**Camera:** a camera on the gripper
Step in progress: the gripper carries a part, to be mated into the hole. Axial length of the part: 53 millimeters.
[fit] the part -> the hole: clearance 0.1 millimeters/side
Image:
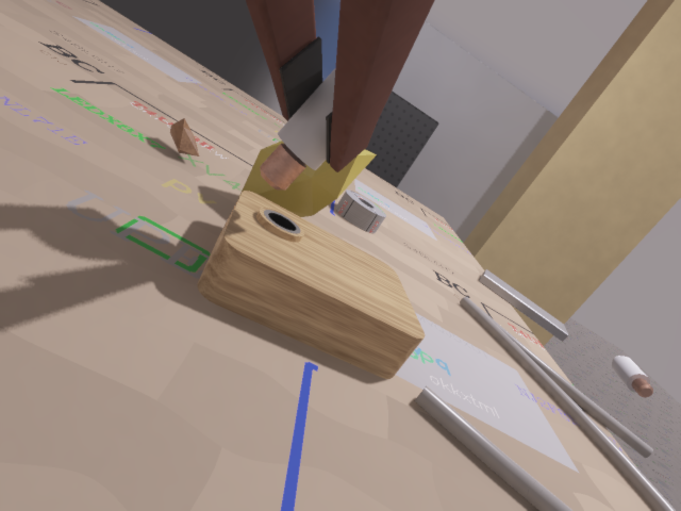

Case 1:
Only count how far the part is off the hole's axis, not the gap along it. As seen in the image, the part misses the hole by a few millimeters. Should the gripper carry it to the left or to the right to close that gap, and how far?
To the right, 11 mm
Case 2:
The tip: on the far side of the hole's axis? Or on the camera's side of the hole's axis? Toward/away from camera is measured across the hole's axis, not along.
Camera's side
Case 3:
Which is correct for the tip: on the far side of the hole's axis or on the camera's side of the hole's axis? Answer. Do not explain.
Camera's side
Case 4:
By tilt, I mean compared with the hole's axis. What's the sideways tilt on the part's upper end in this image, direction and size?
Right, 13°
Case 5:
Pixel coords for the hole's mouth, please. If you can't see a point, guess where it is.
[282, 221]
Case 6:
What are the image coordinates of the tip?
[269, 181]
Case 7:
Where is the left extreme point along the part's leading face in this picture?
[260, 173]
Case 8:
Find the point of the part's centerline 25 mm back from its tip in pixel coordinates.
[319, 127]
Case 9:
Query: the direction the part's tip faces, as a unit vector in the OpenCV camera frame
[-0.70, 0.68, 0.22]
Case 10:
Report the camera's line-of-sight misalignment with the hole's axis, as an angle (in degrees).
72°
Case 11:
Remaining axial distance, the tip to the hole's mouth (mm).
12 mm
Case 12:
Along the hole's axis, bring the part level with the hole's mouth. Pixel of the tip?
[253, 211]
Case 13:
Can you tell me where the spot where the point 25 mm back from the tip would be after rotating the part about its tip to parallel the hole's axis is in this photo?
[305, 116]
